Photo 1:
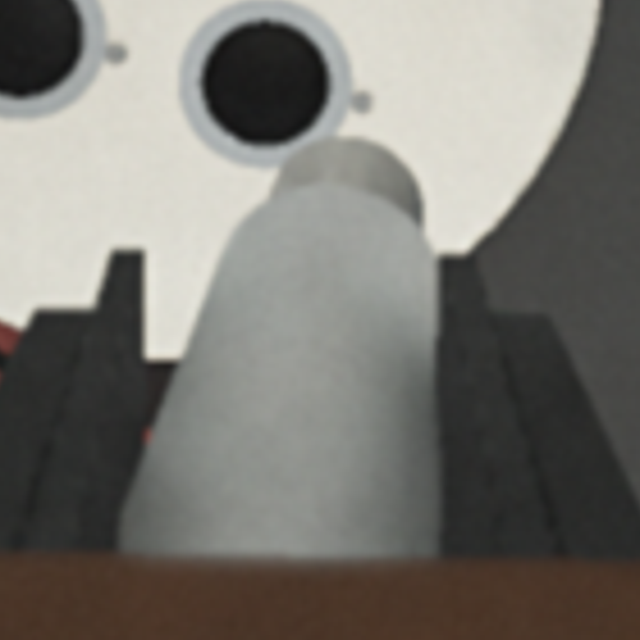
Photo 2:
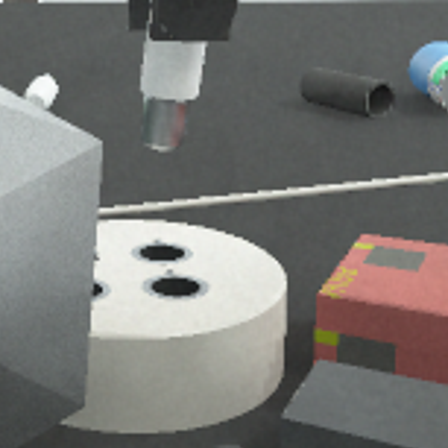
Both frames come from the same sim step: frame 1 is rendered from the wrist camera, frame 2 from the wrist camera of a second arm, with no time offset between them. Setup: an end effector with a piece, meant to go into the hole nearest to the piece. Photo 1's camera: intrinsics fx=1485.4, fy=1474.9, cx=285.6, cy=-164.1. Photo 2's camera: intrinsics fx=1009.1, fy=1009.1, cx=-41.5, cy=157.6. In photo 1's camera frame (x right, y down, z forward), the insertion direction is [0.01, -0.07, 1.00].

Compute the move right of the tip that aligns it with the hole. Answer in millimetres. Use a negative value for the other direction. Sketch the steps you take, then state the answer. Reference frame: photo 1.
Tip at (348,199), hole at (265,83)
Gap along the axis ≈ 25.8 mm
Pushed straight in, it lands at (338,106)
Its miss has a component of 72.9 px right
Scale that way ≈ 11.59 px/mm
Offset = 72.9 / 11.59 = 6.3 mm
Answer: -6.3
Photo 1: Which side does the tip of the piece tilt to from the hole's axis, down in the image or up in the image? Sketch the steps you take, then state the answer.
Tip at (348,199)
30 mm back along its center line: (299,446)
If it were straight, that would be at (369,390)
The difference has a component of 59.9 px down in the image
At about 19.67 px/mm, that's 59.9 / 19.67 = 3.0 mm
Its tail end leans asin(3.0 / 30) = 6° that way, so its tip points up in the image
Answer: Up
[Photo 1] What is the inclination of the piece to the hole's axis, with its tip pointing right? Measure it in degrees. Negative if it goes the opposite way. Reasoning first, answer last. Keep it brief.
Tip at (348,199)
30 mm back along its center line: (299,446)
If it were straight, that would be at (369,390)
The difference has a component of 69.5 px left
At about 20.4 px/mm, that's 69.5 / 20.4 = 3.4 mm
Its tail end leans asin(3.4 / 30) = 7° that way, so its tip points right
Answer: 7
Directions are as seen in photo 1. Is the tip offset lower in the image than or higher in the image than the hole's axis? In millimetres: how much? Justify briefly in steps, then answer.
Tip at (348,199), hole at (265,83)
Gap along the axis ≈ 25.8 mm
Pushed straight in, it lands at (338,106)
Its miss has a component of 23.2 px down in the image
Scale that way ≈ 11.34 px/mm
Offset = 23.2 / 11.34 = 2.0 mm
Answer: 2.0 mm lower
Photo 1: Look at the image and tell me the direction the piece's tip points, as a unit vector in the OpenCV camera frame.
[0.12, -0.17, 0.98]
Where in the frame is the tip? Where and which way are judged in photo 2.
(160,145)
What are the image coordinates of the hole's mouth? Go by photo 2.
(161,253)
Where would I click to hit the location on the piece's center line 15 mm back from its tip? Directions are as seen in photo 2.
(169,87)
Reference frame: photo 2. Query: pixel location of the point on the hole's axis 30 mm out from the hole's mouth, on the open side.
(161,135)
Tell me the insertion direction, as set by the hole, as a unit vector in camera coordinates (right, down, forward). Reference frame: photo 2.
[0.05, 0.96, 0.26]
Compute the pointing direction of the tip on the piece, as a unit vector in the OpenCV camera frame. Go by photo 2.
[-0.06, 0.93, 0.36]
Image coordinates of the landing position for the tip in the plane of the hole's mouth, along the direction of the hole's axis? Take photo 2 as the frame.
(161,243)
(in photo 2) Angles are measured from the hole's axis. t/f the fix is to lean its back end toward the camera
false
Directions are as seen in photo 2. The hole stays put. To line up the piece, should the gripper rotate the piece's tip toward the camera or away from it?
Rotate the tip 4° toward the camera.
